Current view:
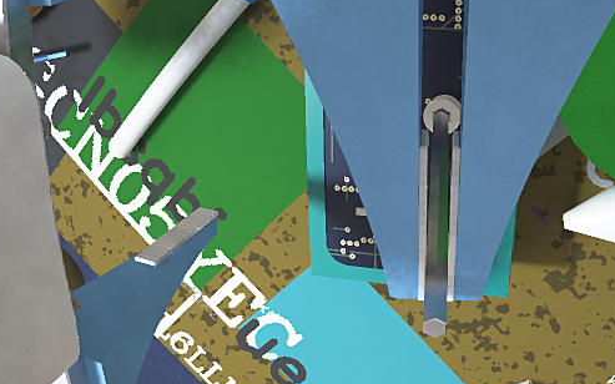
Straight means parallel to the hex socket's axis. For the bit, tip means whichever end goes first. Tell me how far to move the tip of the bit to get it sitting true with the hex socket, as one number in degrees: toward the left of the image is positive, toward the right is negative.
-8.4°
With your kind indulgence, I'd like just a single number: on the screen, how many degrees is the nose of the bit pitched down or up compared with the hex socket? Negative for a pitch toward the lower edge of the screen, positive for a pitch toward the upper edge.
+11.1°
